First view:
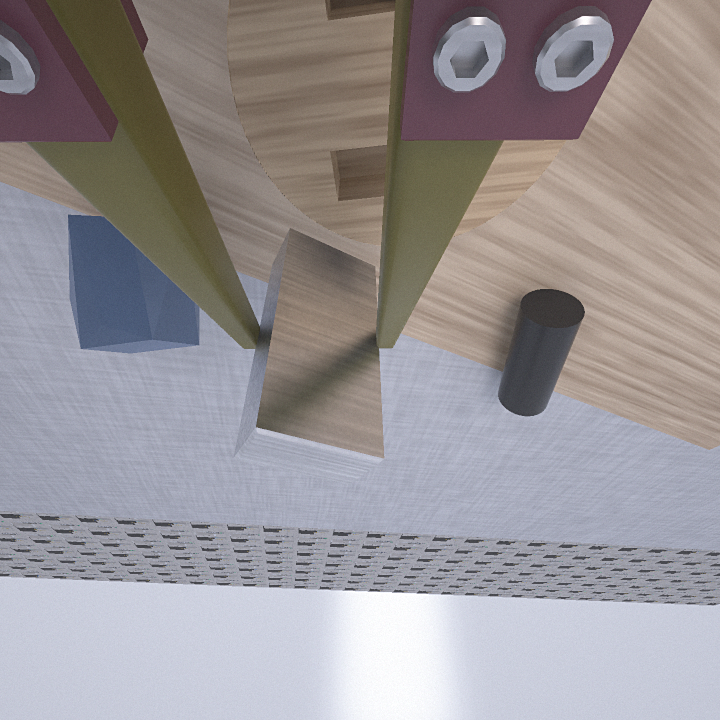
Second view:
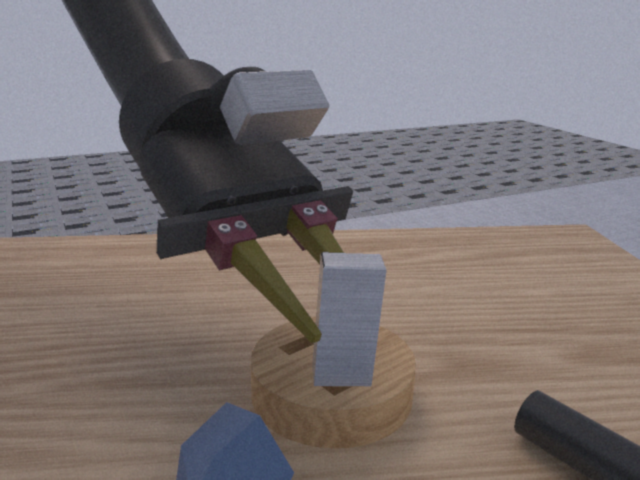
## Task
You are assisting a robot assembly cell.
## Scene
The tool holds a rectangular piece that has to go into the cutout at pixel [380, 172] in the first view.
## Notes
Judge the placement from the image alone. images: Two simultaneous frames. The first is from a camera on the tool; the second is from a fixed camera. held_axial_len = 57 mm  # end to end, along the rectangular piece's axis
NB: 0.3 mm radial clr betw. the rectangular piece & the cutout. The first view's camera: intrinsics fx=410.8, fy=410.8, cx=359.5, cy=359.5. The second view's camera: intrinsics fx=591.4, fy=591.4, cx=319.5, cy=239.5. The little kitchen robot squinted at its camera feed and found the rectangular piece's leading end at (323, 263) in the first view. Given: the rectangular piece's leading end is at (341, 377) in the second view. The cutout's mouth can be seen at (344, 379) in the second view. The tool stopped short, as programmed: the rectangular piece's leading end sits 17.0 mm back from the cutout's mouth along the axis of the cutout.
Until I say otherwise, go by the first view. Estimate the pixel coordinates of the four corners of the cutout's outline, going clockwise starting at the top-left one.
(330, 151), (428, 139), (427, 191), (337, 201)

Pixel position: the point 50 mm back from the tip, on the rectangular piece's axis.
(311, 426)

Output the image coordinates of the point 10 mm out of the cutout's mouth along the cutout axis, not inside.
(381, 189)

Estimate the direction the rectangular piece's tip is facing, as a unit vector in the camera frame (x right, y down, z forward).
[-0.01, -0.78, 0.63]

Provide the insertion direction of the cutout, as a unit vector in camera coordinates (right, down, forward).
[0.00, -0.74, 0.68]

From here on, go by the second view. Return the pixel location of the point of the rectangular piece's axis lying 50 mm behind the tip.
(351, 276)

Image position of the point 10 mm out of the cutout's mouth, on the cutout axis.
(345, 361)

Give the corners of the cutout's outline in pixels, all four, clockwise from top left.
(315, 382), (354, 363), (373, 376), (334, 396)

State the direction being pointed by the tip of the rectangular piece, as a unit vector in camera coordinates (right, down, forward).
[-0.07, 0.90, 0.42]

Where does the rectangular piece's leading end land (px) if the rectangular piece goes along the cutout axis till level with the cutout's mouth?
(339, 409)

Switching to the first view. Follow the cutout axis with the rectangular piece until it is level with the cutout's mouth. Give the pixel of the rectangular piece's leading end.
(327, 231)

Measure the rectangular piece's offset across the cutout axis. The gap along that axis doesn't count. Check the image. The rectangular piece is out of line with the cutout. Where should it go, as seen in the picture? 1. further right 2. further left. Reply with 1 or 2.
1

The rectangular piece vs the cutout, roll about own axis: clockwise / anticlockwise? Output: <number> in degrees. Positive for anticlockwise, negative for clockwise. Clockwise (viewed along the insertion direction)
-35.5

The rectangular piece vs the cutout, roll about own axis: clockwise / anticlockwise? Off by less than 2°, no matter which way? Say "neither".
Clockwise

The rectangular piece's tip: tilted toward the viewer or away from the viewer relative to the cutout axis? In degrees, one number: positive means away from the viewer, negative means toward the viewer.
-3.7

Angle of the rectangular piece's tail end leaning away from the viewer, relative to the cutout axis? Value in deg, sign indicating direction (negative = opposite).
3.7

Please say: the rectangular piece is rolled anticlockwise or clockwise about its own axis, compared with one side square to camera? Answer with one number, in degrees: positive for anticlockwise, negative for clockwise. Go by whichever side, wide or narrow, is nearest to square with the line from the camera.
-21.8

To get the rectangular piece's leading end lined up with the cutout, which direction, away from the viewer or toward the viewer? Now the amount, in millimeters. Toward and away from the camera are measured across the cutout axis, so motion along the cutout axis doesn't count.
Toward, 18.1 mm

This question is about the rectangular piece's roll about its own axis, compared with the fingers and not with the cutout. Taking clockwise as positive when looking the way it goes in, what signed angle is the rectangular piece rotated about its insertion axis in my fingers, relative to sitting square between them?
29.5°
